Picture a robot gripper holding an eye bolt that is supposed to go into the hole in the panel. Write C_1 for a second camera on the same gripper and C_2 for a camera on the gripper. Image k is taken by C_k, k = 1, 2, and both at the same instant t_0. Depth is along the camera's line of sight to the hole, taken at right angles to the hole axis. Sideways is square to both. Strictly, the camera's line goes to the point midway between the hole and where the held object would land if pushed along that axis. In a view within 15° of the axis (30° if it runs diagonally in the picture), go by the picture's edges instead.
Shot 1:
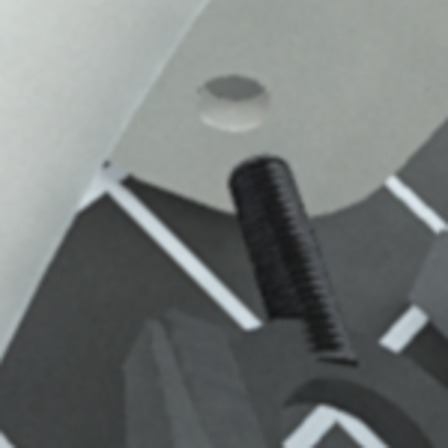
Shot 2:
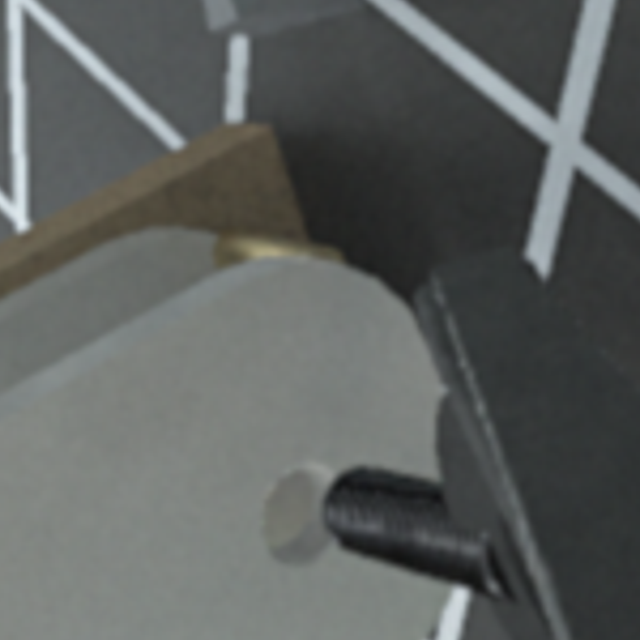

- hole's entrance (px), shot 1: [233, 103]
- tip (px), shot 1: [258, 175]
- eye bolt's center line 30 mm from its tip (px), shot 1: [324, 378]
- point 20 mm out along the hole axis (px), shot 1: [226, 225]
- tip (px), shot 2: [360, 509]
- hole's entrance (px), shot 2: [304, 515]
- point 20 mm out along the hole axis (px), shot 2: [441, 572]
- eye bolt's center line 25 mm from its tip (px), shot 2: [498, 546]
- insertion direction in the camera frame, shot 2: [-0.47, -0.09, 0.88]
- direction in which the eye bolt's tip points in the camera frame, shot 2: [-0.28, 0.05, 0.96]
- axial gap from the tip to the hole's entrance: 1.06 cm
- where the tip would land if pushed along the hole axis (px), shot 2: [291, 481]
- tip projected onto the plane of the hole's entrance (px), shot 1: [261, 113]

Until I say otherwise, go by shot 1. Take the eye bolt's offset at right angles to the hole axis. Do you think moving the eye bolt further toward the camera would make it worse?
No

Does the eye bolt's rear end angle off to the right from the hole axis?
yes

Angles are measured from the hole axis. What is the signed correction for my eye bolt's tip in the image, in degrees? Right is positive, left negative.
14.6°

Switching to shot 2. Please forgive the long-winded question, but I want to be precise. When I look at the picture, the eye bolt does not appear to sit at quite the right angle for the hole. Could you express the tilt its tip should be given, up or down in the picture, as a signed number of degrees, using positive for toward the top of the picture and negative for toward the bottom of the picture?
+2.7°

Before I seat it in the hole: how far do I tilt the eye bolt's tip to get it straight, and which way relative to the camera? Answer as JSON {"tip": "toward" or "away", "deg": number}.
{"tip": "toward", "deg": 14.4}

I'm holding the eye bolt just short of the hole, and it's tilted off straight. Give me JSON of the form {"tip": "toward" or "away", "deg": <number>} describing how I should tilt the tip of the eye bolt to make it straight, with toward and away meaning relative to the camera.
{"tip": "toward", "deg": 14.4}
